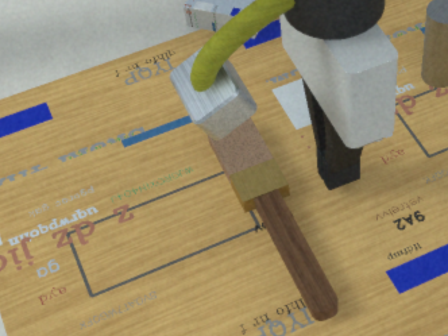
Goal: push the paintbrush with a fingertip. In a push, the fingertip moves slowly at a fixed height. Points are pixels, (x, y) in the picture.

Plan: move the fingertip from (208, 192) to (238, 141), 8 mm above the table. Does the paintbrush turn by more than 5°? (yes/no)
yes
